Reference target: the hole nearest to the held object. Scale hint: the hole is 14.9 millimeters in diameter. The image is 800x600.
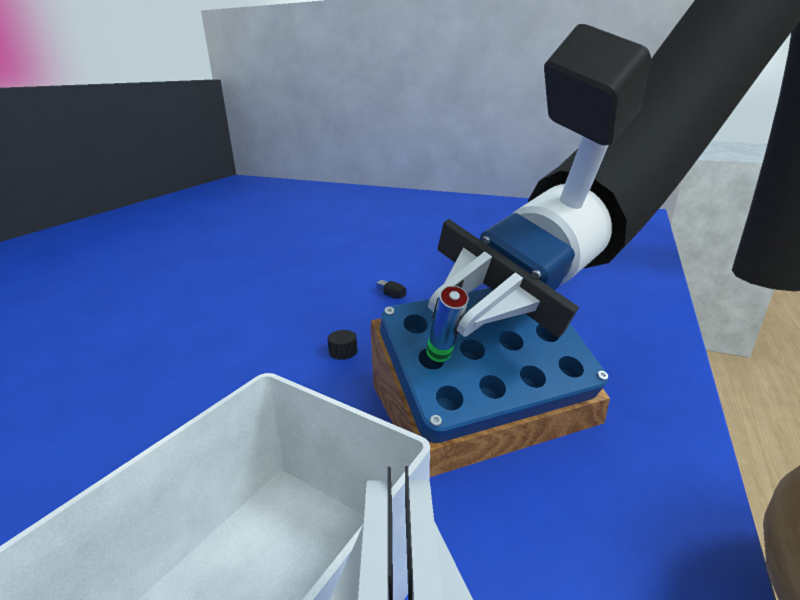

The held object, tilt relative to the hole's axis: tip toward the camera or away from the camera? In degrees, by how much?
Away, 5°
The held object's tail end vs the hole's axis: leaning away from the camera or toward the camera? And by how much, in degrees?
Toward, 5°
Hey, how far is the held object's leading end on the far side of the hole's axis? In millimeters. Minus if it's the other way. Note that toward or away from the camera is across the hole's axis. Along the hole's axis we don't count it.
4.7
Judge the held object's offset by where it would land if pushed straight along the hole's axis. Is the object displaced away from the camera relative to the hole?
Yes
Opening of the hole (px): (431, 358)
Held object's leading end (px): (438, 351)
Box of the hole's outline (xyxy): [418, 347, 444, 369]
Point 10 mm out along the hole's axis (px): (434, 347)
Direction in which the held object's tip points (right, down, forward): [-0.08, 0.63, 0.78]
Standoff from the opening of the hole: 2.1 mm
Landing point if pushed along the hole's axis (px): (438, 353)
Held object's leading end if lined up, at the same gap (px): (432, 356)
